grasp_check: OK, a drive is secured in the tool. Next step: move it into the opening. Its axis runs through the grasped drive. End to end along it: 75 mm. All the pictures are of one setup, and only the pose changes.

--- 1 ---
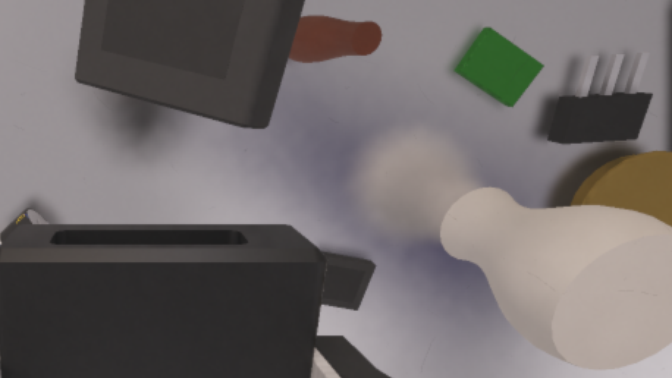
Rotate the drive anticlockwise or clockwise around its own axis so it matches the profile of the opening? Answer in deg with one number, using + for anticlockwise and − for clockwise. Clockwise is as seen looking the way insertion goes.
31
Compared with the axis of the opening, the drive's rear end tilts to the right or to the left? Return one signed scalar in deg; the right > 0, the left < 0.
12
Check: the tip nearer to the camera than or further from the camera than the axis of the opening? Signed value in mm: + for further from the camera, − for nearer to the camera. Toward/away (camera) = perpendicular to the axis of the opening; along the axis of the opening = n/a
1
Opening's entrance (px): x=148, y=236

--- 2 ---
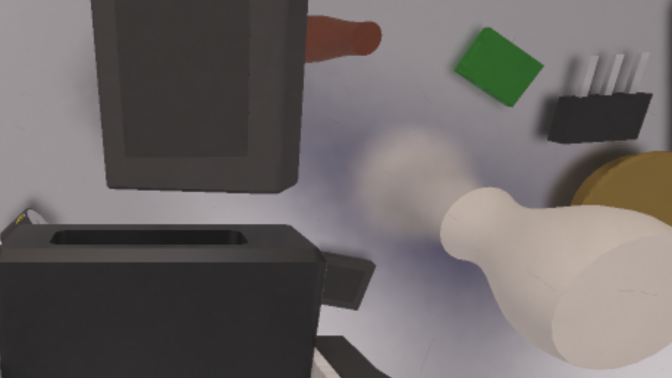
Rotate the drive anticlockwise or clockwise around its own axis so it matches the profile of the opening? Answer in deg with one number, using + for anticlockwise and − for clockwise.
32
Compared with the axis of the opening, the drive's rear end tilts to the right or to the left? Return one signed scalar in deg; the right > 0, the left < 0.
-4
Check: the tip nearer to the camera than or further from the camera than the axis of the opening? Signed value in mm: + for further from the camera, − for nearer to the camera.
1
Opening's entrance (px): x=148, y=236

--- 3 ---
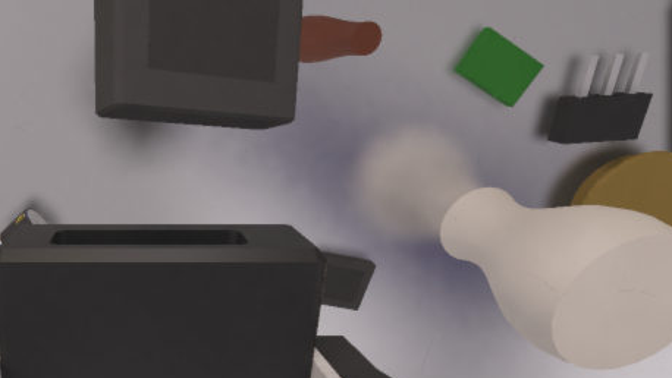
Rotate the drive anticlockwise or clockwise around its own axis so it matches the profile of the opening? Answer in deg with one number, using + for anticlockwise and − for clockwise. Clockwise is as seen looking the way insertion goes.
-23
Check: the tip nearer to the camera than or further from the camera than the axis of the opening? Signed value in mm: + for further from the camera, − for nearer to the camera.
0
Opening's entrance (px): x=148, y=236

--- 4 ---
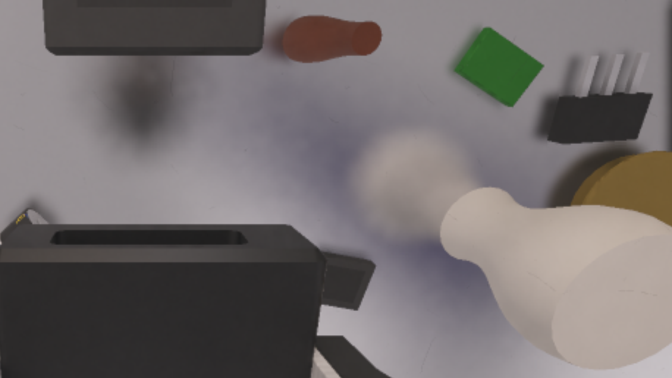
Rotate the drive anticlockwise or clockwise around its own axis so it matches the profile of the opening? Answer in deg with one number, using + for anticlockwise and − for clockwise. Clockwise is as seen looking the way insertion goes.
0
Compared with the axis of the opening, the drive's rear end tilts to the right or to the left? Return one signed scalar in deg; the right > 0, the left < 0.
0
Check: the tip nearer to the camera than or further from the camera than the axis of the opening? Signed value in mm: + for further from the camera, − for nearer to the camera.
-1
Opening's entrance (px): x=148, y=236

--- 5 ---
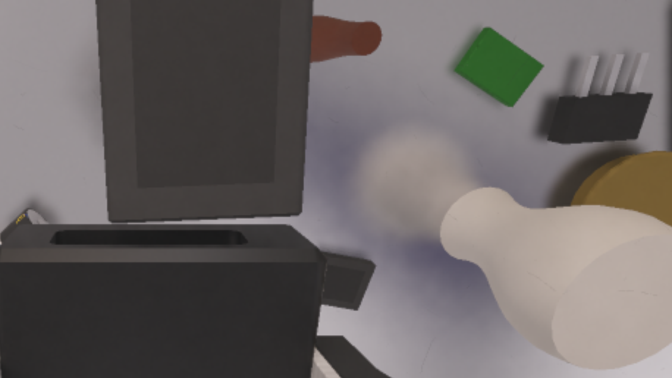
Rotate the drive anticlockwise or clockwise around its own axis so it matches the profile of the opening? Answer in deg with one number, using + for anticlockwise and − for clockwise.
0
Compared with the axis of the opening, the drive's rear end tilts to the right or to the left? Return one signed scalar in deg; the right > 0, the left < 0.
-3
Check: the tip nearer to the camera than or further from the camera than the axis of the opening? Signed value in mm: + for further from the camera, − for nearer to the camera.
0
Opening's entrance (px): x=148, y=236

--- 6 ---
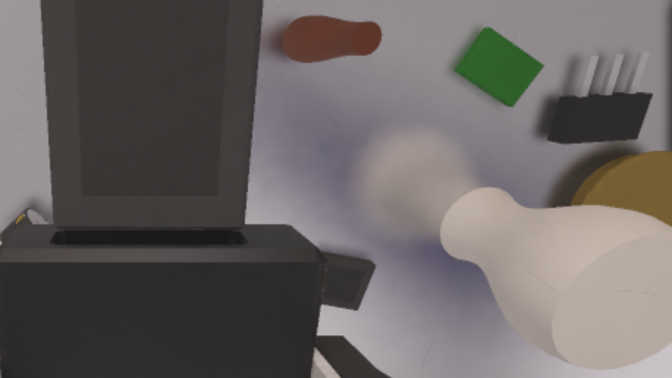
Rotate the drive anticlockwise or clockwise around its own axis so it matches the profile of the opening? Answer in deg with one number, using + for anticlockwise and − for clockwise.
0
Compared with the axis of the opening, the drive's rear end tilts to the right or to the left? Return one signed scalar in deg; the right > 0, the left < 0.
0
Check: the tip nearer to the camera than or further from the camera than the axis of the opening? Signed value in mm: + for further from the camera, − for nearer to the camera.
0
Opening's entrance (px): x=148, y=236
